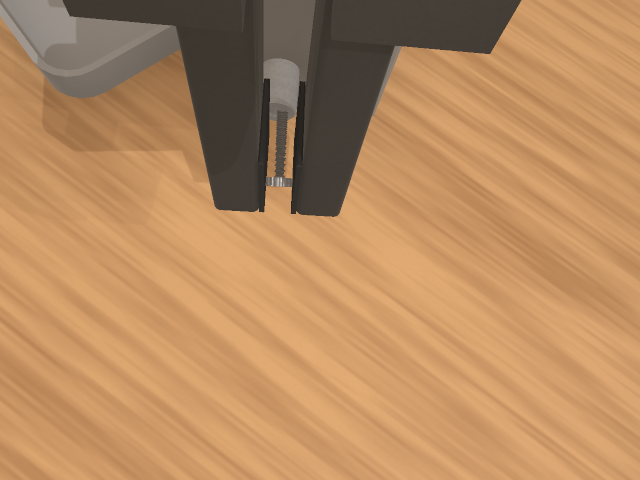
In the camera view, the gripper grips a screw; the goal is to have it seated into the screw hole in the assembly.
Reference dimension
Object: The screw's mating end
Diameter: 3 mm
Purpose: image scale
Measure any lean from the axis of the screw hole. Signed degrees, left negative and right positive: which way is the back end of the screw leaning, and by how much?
+3°
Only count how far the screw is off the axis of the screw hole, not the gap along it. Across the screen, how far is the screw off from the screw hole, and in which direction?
1.6 mm to the right
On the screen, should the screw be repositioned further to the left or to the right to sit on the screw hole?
It should be repositioned further to the left.
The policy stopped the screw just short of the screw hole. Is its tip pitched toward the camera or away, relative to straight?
Its tip is pitched toward the camera.
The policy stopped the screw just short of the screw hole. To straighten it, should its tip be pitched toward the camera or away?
Its tip should be pitched away from the camera.
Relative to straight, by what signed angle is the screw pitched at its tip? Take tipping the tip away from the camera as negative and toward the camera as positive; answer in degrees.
+20°
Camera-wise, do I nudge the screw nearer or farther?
farther
